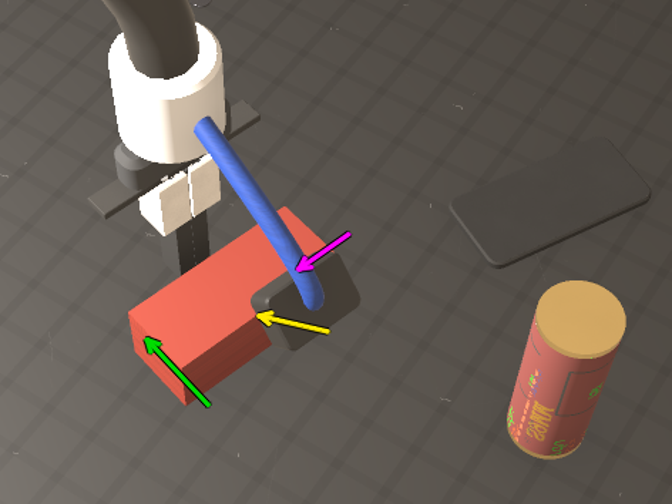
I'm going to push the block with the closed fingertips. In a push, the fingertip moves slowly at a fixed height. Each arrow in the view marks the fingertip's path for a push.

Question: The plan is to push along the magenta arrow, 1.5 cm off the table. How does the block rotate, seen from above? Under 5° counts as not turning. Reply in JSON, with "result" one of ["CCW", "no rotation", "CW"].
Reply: {"result": "no rotation"}
